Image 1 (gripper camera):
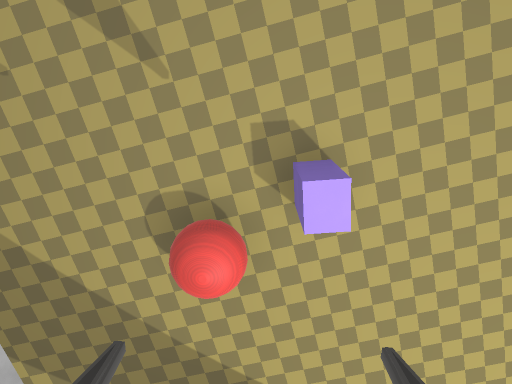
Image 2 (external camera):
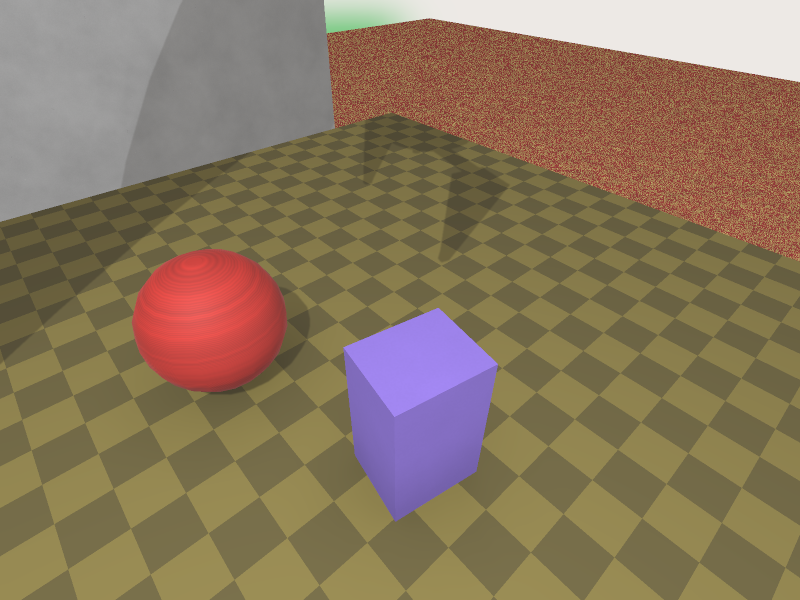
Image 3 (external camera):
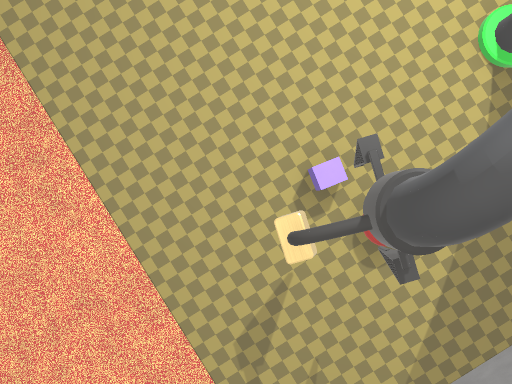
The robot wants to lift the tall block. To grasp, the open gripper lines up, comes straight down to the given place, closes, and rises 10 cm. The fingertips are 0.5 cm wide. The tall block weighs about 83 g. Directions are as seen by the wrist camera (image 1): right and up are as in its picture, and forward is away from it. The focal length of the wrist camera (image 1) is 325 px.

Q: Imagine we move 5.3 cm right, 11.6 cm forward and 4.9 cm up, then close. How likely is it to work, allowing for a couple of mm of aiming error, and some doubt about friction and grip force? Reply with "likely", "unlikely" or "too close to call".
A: likely

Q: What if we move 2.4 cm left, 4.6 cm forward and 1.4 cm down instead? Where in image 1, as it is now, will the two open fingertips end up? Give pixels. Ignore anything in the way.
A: [114, 330] and [300, 334]

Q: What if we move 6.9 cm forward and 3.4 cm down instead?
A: [172, 347] and [335, 351]

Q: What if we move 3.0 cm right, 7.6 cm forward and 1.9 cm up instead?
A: [225, 256] and [383, 260]

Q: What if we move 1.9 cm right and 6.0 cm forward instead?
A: [202, 295] and [373, 299]

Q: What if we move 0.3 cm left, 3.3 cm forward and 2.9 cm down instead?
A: [146, 374] and [347, 379]

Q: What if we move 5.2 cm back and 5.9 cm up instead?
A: [28, 188] and [474, 198]

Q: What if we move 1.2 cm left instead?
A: [93, 346] and [349, 352]
